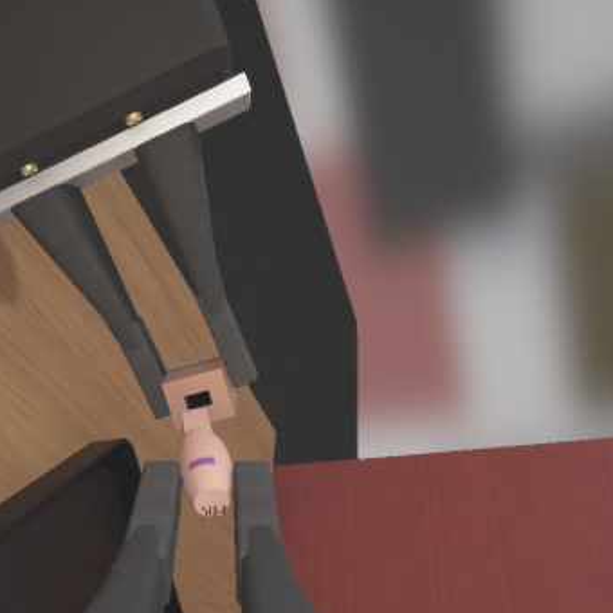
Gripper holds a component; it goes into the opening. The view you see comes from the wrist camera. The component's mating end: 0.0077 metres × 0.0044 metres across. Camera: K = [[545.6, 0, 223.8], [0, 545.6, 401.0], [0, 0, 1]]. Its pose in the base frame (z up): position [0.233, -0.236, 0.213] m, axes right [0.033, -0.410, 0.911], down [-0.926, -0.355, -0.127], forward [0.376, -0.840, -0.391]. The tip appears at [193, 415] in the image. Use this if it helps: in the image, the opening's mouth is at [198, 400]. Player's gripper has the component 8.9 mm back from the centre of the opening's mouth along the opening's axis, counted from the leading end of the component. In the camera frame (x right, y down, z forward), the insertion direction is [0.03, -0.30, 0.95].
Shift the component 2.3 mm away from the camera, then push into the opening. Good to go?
Not yet. That move goes the wrong way. Swing the component's back end 9° left, pivoting on its tip. Twist it 16° counterclockwise, as seen from its back end. Move the component 2.3 mm toward the camera. Then guide it straight in.
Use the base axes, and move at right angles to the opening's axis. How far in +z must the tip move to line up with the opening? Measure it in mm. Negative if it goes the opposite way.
1.3
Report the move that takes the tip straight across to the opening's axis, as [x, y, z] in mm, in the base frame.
[1.7, 1.0, 1.3]
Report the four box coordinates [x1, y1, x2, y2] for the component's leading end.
[181, 408, 206, 422]
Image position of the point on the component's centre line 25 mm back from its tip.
[200, 449]
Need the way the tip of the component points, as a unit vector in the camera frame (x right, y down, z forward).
[-0.13, -0.35, 0.93]
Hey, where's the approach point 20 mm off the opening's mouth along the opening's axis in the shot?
[193, 420]
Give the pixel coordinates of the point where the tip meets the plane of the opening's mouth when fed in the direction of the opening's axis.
[195, 406]
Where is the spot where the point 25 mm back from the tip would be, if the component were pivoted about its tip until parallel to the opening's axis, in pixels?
[186, 445]
